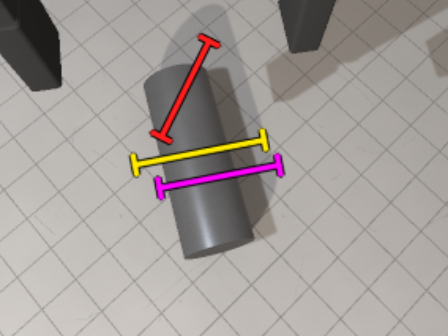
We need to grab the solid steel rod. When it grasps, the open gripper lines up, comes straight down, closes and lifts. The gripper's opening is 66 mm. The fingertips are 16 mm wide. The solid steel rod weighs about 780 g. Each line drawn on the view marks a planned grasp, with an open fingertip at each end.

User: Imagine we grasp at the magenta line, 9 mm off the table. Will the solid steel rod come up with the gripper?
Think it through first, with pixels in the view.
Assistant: Open fingertips: (159, 188) and (278, 165)
Way in: clear.
The fingers overlap it by 28 mm from their tips.
Width at the pads: 37 mm
Once gripped, the pads press on it head-on.
Weight: about 780 g
Center of mass: (196, 159), 9 mm horizontally from the middle of where it's gripped
The pads can hold that.
Answer: Yes.
